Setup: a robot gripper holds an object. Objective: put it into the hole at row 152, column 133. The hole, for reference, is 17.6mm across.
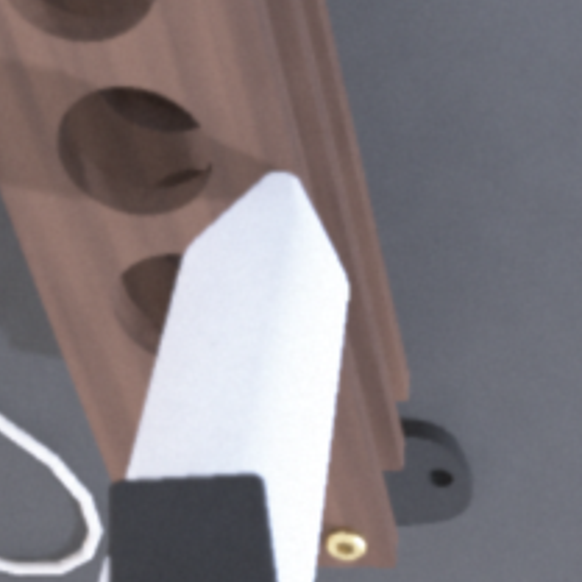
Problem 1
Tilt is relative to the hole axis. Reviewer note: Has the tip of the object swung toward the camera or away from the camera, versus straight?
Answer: The tip has swung 3° toward the camera.
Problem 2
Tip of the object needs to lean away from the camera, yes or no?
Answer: Yes
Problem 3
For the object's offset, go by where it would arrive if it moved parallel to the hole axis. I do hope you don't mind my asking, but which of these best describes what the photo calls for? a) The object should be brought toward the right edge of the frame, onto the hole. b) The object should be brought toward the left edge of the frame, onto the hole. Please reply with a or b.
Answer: b
